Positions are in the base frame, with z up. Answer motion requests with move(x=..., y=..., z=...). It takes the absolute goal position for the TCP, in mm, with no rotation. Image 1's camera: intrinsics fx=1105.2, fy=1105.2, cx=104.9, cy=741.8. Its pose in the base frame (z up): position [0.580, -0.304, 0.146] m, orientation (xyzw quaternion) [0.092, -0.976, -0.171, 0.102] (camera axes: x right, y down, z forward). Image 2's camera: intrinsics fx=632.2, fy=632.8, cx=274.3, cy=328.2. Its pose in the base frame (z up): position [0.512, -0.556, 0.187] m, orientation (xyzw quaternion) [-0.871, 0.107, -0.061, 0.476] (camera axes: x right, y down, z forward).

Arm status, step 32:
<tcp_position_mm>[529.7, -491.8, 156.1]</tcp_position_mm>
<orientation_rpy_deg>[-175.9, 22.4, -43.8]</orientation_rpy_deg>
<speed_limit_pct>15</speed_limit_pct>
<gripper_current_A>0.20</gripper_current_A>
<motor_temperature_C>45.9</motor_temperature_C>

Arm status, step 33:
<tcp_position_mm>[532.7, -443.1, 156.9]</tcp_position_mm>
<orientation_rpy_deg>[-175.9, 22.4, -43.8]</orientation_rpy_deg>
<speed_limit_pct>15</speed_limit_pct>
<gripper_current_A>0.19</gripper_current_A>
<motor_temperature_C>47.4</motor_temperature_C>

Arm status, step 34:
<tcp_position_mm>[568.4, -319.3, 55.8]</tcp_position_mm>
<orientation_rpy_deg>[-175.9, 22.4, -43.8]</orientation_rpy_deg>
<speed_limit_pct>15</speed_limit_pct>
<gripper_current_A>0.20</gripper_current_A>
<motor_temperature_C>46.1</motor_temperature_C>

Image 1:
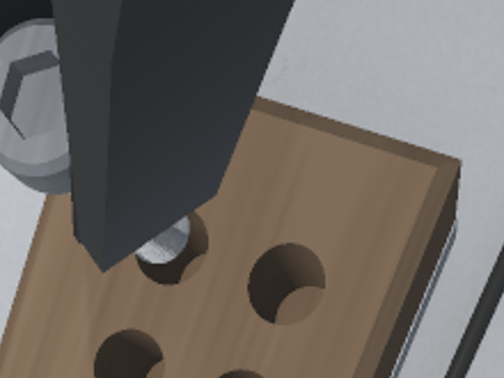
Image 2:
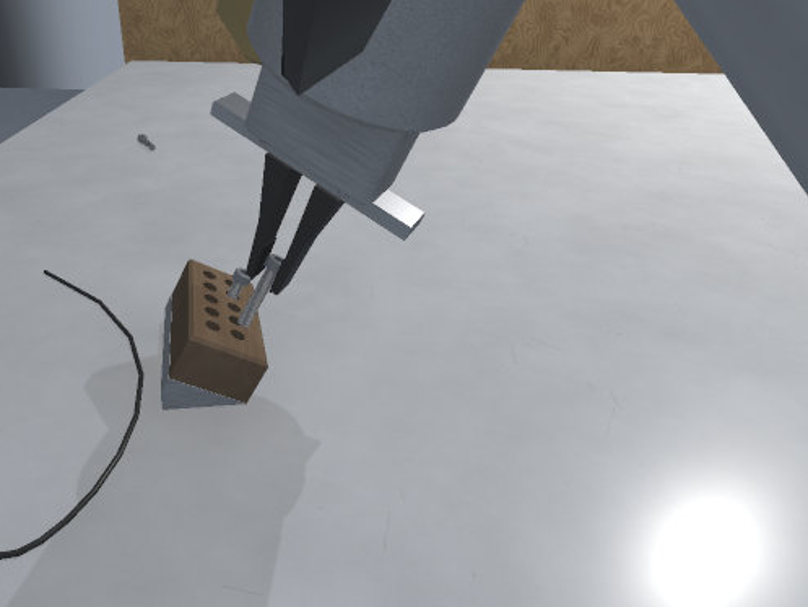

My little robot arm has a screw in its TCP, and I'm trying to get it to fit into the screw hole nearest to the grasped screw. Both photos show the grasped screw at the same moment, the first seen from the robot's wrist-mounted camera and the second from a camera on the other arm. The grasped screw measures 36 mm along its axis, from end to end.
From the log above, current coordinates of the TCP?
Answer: [568.4, -319.3, 55.8]

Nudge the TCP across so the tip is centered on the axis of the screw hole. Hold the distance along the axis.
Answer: move(x=568.7, y=-319.4, z=55.6)

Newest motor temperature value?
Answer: 46.1 C
